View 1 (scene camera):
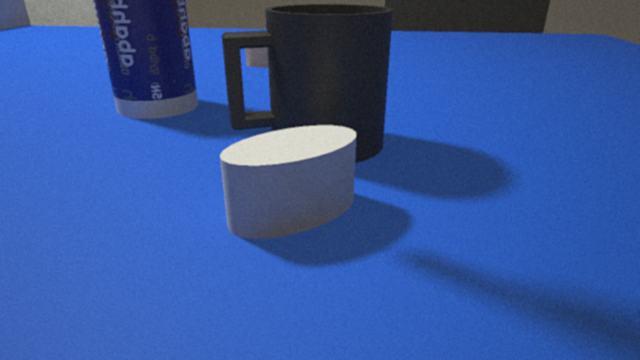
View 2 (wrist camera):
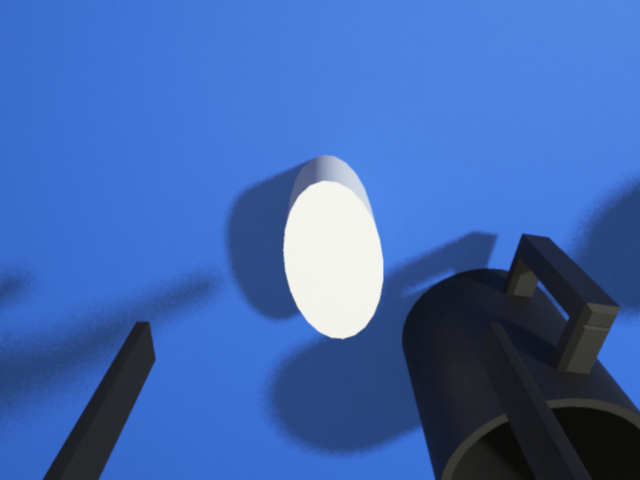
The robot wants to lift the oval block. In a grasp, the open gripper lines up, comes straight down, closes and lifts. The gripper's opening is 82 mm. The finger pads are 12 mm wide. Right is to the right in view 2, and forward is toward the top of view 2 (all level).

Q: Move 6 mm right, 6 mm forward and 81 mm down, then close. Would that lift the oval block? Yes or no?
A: Yes
